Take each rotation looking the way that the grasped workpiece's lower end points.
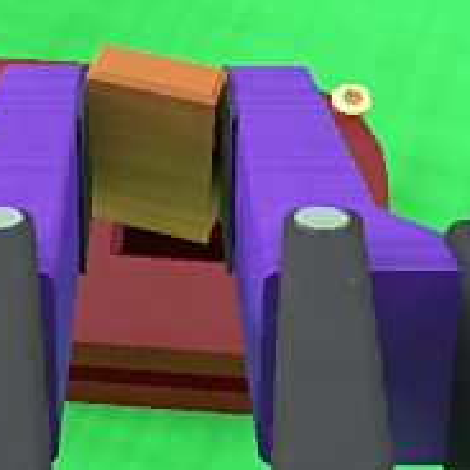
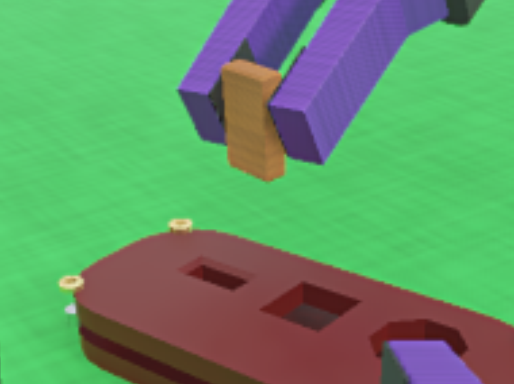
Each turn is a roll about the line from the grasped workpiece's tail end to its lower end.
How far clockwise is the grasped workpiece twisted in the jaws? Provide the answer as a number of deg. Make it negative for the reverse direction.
16.5
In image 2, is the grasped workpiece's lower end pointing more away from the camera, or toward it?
Away
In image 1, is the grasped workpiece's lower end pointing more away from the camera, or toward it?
Away
